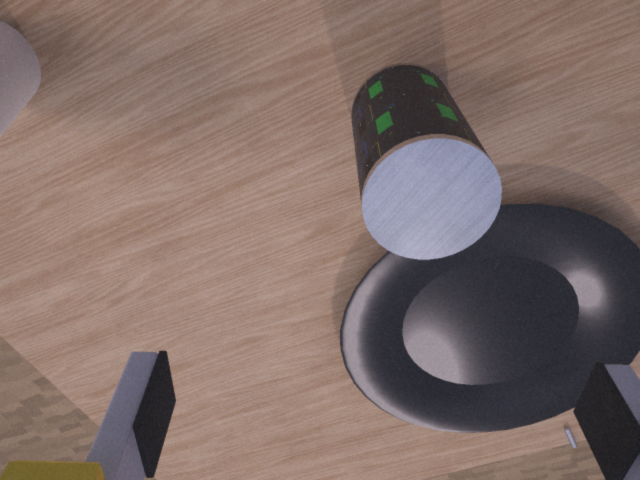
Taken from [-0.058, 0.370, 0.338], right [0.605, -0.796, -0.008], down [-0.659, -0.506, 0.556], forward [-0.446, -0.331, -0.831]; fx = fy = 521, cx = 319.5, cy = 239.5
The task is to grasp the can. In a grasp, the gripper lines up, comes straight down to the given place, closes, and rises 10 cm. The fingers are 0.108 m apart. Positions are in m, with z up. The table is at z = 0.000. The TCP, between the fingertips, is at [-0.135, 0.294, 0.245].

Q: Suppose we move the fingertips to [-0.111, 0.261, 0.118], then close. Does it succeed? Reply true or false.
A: true
